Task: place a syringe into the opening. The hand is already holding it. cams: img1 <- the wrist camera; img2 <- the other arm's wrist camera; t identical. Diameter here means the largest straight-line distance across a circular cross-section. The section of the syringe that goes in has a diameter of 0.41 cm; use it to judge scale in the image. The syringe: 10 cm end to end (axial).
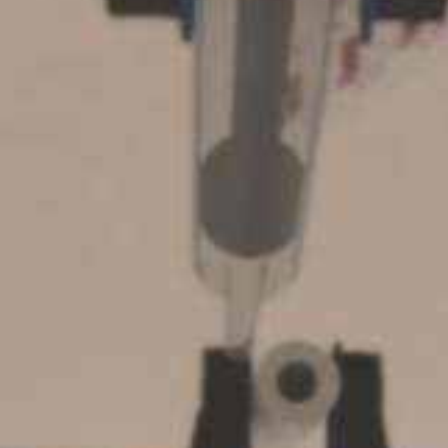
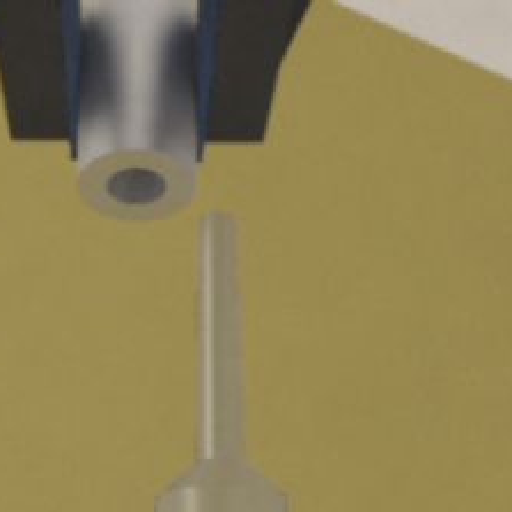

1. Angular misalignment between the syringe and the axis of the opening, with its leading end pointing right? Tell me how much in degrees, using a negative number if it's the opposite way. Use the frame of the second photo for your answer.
-1

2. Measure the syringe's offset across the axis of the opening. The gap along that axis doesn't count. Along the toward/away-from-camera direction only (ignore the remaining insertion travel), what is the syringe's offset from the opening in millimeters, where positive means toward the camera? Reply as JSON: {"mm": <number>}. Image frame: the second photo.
{"mm": -4}

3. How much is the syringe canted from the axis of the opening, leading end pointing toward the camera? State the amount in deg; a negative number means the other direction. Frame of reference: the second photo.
12

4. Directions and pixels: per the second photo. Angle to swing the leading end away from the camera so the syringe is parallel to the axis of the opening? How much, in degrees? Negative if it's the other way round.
12
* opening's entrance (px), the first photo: (297, 382)
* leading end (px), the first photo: (239, 348)
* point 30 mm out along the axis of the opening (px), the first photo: (322, 327)
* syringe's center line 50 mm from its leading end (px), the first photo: (257, 115)
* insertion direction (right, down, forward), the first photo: [-0.06, 0.09, 0.99]
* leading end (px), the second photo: (216, 218)
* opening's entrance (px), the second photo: (136, 186)
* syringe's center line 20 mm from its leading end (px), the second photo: (219, 453)
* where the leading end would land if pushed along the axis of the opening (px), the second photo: (216, 213)
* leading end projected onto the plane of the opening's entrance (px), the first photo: (239, 349)

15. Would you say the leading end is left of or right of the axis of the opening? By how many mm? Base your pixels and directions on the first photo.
left, 7 mm

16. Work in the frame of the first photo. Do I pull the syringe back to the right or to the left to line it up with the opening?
right
